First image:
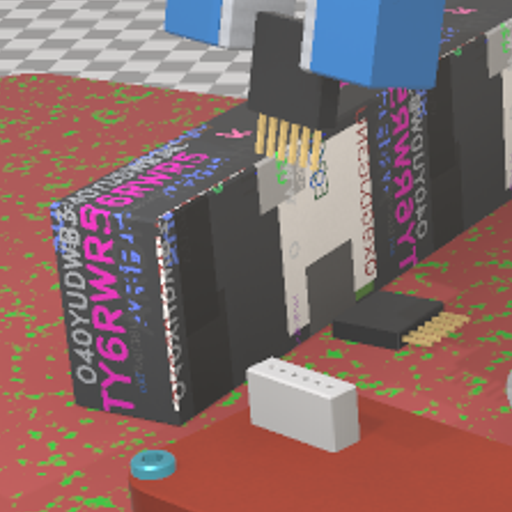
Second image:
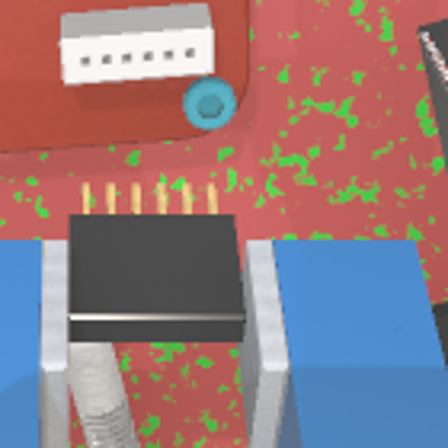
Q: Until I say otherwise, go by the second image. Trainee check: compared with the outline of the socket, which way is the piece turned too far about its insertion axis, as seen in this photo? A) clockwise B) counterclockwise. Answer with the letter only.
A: A
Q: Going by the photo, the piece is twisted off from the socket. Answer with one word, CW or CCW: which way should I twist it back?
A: CCW
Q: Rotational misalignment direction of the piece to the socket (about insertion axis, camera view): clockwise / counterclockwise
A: clockwise
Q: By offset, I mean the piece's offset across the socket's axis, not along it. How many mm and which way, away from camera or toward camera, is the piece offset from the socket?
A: 0.7 mm away from the camera.
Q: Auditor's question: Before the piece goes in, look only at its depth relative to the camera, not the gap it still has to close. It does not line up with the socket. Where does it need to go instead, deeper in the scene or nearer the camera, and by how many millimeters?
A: Nearer the camera, 0.7 mm
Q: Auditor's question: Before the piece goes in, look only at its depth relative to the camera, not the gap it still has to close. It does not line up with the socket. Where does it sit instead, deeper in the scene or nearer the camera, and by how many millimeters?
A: Deeper in the scene, 0.7 mm
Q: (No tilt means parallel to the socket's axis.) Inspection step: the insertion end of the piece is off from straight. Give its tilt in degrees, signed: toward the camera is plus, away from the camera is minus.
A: 14.1°
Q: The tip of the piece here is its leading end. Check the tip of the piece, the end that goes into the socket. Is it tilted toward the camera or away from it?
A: Toward the camera
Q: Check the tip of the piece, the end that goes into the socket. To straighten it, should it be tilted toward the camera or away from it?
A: Away from it
